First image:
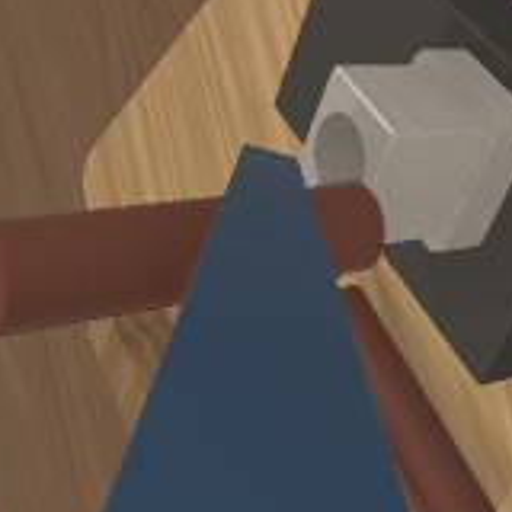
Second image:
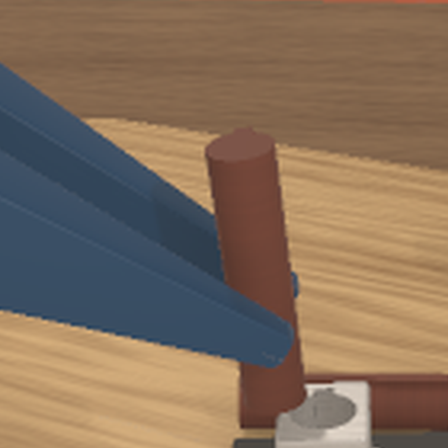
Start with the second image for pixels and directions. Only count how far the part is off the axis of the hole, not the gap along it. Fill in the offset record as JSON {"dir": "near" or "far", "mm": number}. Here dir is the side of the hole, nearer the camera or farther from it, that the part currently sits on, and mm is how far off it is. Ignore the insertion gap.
{"dir": "far", "mm": 5}

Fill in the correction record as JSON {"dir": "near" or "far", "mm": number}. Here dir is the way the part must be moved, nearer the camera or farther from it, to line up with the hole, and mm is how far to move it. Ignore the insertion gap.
{"dir": "near", "mm": 5}

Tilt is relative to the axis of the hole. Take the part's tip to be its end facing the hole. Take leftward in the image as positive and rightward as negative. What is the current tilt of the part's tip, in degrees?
-2°

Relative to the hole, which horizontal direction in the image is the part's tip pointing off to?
Right

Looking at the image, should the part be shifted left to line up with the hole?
No

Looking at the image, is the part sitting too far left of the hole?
Yes

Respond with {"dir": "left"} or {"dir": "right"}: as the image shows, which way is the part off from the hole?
{"dir": "left"}
